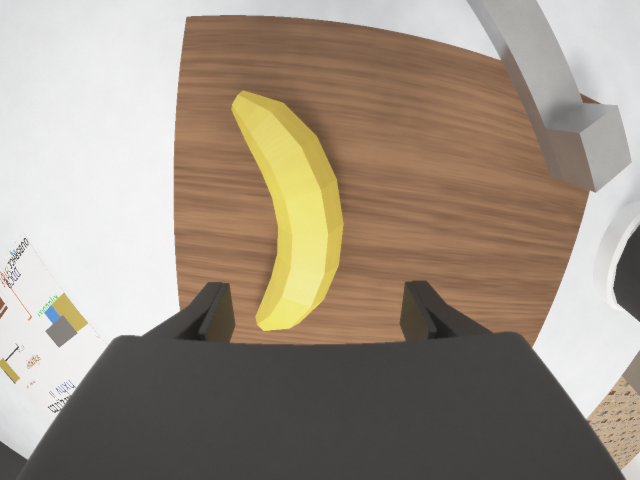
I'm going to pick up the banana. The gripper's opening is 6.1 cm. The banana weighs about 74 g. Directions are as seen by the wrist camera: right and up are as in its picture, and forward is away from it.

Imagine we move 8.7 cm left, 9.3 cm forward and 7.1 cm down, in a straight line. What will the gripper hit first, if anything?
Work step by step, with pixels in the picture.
Path of the gripper's tip: [317, 305] to [195, 374]
Height above the table: 7.3 cm to 1.0 cm
Nothing is in the way.
Answer: Nothing

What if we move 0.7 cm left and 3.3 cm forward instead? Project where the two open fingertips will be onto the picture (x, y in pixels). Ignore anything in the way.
[237, 291] and [369, 291]

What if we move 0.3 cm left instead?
[223, 304] and [392, 303]
